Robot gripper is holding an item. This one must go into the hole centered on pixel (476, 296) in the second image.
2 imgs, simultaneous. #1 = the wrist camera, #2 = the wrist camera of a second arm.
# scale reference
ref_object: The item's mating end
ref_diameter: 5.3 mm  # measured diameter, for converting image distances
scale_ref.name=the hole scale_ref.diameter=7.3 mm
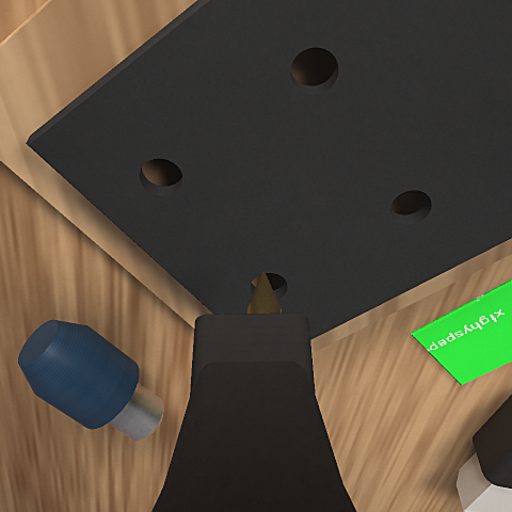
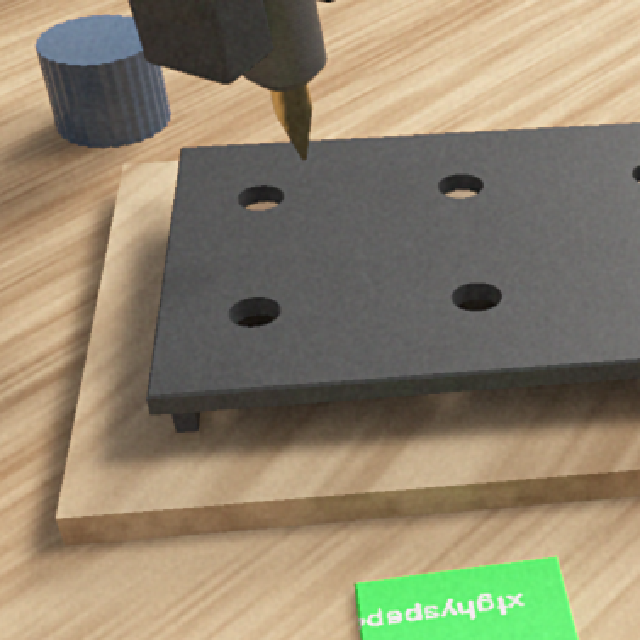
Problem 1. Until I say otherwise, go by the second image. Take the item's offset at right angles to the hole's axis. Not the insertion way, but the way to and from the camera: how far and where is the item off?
14 mm too far from the camera
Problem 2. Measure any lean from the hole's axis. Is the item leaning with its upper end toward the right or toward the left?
Its upper end is leaning toward the left.
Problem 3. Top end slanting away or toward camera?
toward
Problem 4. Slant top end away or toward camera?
away
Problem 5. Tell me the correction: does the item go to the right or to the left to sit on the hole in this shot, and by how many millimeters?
To the right, 22 millimeters
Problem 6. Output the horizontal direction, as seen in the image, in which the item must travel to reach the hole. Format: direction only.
right
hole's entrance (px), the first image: (410, 207)
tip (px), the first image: (263, 273)
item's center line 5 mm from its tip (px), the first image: (263, 297)
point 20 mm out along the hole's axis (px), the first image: (435, 281)
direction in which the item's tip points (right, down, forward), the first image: [-0.02, -0.74, 0.68]
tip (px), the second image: (304, 158)
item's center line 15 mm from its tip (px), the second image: (283, 62)
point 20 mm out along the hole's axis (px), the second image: (470, 171)
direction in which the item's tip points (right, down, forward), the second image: [0.03, 0.67, 0.74]
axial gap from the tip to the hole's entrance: 15 mm
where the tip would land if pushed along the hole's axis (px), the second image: (317, 252)
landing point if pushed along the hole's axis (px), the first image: (261, 217)
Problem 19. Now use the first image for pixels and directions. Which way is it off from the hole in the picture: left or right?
Left
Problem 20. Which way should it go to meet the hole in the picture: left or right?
Right
